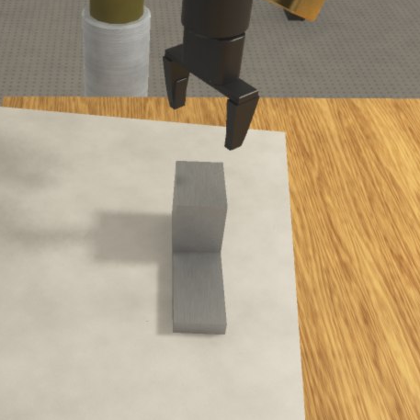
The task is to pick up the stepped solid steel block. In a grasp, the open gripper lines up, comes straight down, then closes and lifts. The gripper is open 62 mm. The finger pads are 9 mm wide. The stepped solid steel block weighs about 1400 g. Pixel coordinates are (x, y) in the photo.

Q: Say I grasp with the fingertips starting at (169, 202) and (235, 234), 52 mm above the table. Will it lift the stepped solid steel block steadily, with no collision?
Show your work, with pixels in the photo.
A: Way in: clear.
The fingers overlap it by 10 mm from their tips.
They meet a corner or a slope.
That's too steep for friction to hold.
Answer: No.
